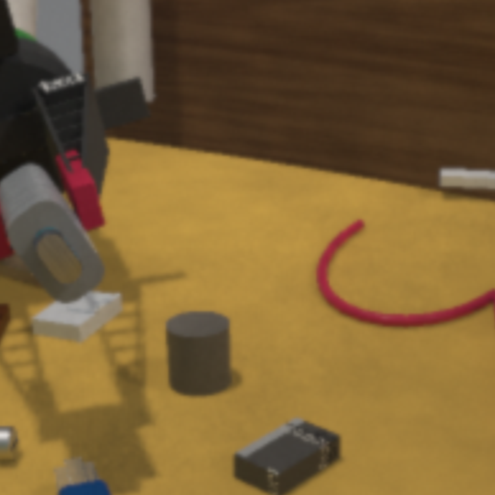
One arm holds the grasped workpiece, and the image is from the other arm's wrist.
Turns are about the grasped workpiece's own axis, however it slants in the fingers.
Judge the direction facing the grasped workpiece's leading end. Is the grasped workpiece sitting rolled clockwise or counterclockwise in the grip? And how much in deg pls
Counterclockwise, 19°
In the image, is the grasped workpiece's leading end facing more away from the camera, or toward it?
Toward
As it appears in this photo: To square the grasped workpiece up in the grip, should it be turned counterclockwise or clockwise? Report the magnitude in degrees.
Clockwise, 19°
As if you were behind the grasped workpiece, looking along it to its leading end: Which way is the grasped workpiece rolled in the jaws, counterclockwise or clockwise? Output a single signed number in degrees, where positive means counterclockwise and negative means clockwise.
-19
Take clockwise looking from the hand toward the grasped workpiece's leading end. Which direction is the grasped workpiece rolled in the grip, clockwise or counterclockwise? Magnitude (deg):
Clockwise, 19°
